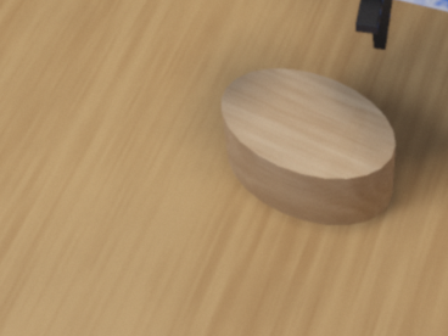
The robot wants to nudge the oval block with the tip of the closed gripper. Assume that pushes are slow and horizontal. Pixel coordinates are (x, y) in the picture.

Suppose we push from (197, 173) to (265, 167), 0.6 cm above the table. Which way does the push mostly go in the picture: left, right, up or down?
right

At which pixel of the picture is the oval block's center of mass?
(308, 146)

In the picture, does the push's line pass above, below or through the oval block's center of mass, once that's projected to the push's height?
Through it

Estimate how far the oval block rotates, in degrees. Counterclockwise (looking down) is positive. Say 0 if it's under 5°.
0
